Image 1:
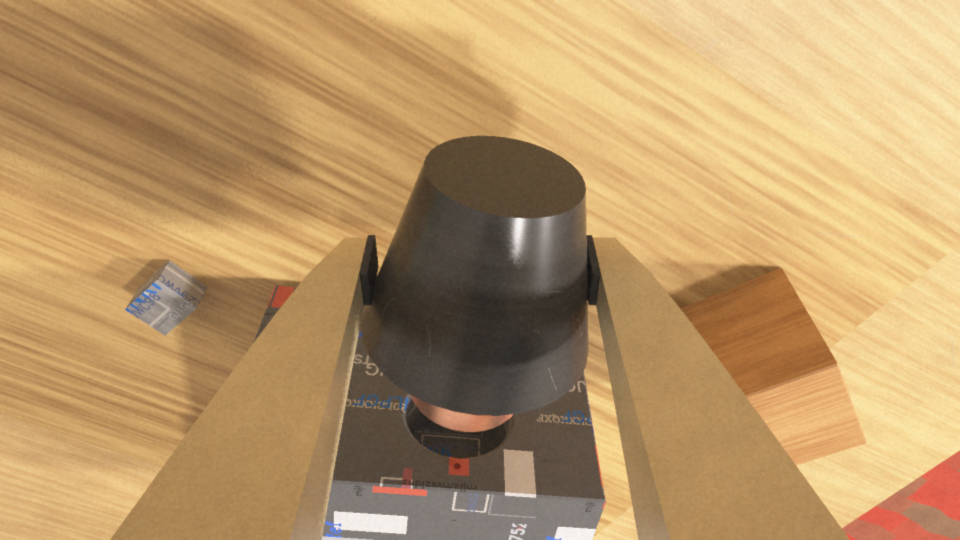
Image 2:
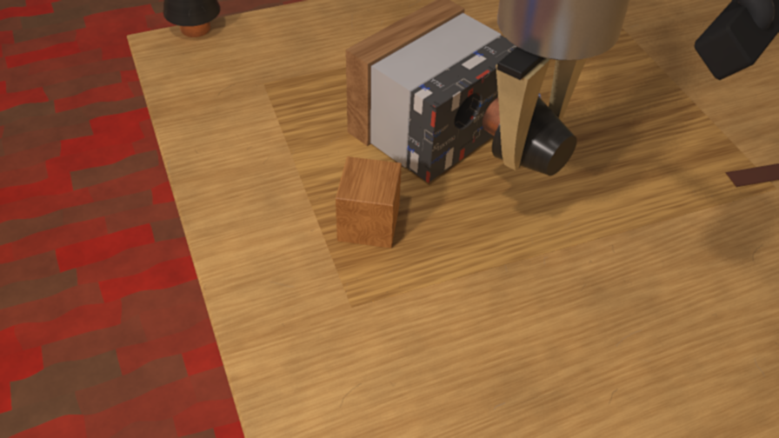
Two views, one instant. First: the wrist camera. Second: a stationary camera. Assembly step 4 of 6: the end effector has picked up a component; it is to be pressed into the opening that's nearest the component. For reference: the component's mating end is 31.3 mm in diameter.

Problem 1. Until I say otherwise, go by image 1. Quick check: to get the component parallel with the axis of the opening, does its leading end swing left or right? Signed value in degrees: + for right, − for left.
+2

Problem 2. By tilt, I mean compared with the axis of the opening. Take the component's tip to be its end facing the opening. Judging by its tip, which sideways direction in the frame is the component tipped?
Left

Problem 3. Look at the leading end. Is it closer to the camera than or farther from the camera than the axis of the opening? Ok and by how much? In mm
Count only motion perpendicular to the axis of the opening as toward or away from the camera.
14.3 mm closer

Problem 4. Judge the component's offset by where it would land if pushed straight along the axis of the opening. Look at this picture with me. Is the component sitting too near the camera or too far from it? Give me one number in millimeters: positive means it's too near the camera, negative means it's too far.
+14.3 mm

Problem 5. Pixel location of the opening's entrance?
(458, 412)

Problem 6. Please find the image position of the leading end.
(464, 389)

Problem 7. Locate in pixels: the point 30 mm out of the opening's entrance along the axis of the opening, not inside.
(469, 342)

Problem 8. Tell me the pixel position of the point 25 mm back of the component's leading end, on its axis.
(477, 320)

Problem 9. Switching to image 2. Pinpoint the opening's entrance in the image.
(468, 111)

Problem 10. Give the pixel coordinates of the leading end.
(494, 112)

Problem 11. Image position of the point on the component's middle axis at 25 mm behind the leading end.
(518, 128)

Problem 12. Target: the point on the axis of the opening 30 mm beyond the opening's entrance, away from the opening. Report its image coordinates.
(496, 129)

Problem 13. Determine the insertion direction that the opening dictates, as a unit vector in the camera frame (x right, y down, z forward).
[-0.71, -0.55, 0.45]

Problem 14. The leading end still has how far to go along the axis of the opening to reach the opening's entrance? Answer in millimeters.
25.7 mm

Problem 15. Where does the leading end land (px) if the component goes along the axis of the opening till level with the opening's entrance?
(470, 97)

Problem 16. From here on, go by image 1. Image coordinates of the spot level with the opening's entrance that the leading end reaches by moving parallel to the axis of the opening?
(455, 449)
